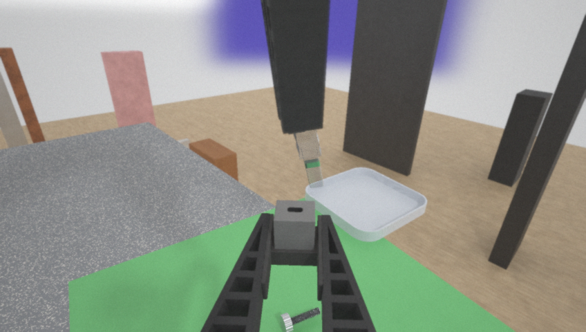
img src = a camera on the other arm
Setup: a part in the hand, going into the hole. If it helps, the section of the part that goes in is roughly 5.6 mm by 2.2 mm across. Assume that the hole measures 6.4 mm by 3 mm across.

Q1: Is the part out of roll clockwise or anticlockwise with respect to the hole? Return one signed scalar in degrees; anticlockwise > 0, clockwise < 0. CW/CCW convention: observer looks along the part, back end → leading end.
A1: 1

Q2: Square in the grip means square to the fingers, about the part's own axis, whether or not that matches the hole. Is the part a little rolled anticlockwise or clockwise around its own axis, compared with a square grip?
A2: clockwise

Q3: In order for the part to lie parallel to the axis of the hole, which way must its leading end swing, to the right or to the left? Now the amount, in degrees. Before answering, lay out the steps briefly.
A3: Leading end at [316, 185]
20 mm back along its center line: [307, 142]
If it were straight, that would be at [319, 140]
The difference has a component of 11.5 px to the left
At about 2.79 px/mm, that's 11.5 / 2.79 = 4.1 mm
Its back end leans asin(4.1 / 20) = 12° that way, so its leading end points to the right
Answer: 12° left

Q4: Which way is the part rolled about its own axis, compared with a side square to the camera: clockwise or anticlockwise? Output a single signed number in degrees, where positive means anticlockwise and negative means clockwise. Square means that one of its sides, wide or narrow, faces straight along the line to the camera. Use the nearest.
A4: -5

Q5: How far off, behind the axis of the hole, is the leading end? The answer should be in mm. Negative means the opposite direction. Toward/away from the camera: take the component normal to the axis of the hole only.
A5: 1.9

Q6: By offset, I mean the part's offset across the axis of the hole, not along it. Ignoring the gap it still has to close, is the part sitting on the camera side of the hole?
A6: No
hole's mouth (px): [295, 209]
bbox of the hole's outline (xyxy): [287, 207, 303, 212]
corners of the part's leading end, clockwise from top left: [309, 185], [323, 182], [324, 186], [309, 188]
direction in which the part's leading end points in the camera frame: [0.19, 0.82, 0.54]
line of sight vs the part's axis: 52°
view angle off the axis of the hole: 50°
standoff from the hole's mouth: 10.8 mm
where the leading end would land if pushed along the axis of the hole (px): [315, 207]
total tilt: 12°
